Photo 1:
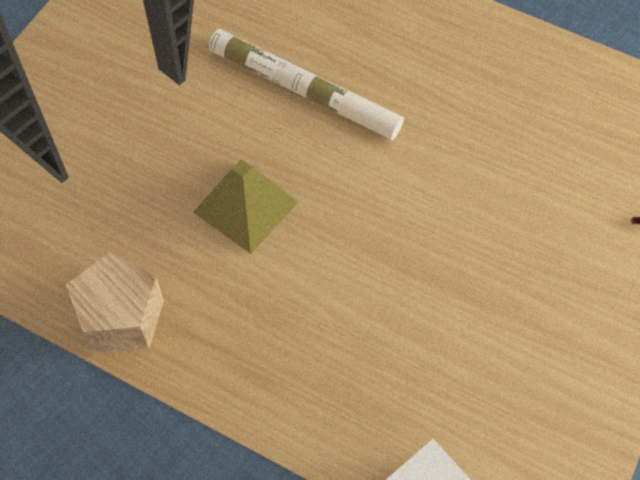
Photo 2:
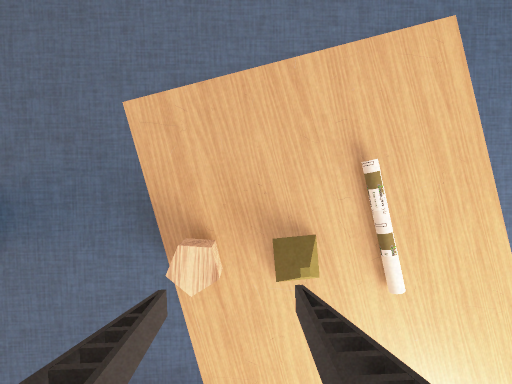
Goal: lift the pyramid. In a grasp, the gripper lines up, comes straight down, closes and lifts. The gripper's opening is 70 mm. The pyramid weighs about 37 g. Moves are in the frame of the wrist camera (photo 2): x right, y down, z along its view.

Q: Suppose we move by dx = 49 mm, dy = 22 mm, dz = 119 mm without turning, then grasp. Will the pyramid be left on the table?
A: No.
